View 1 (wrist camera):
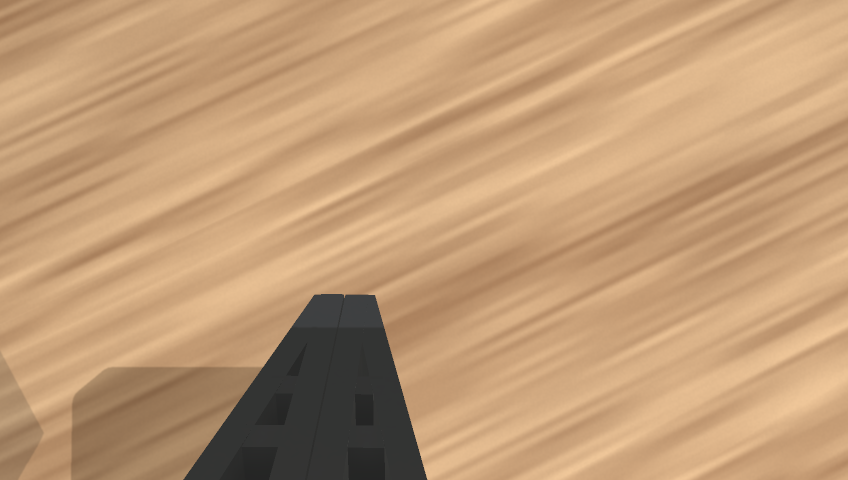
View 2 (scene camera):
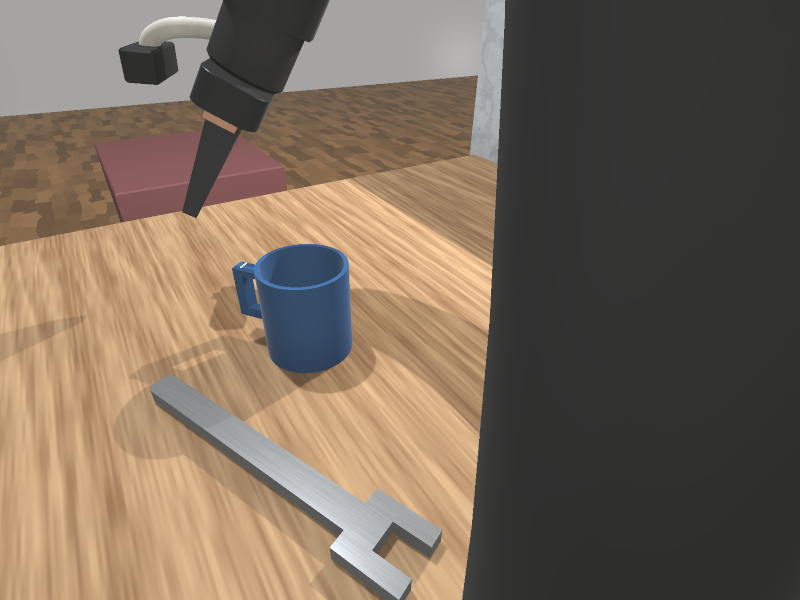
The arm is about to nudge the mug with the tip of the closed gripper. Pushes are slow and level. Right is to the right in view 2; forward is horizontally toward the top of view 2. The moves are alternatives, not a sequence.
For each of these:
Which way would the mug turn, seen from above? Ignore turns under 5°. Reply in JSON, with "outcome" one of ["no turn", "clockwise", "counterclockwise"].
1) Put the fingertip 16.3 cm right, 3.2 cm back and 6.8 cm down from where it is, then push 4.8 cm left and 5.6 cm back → {"outcome": "no turn"}
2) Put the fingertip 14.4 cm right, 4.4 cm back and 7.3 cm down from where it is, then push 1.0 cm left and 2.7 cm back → {"outcome": "clockwise"}
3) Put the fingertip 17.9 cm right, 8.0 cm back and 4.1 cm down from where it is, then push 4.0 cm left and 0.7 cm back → {"outcome": "no turn"}
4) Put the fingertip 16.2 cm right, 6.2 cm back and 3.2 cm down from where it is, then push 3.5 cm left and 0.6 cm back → {"outcome": "counterclockwise"}
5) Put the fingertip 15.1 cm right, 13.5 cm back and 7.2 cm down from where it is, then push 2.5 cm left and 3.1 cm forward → {"outcome": "no turn"}
